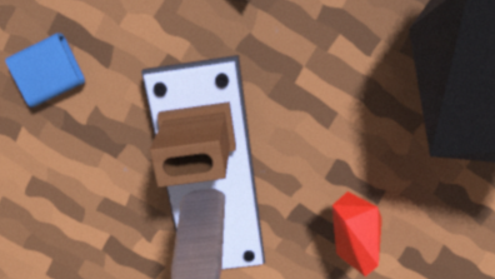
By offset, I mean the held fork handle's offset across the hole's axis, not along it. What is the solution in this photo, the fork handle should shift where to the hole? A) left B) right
A

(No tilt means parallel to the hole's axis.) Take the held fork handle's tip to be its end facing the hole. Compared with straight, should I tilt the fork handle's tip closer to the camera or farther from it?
Farther from the camera.

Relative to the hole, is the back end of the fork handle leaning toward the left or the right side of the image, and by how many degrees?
Toward the right side, 3 degrees

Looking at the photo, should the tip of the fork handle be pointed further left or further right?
It should be pointed further right.

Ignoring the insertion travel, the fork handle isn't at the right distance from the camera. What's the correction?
Bring it closer to the camera.
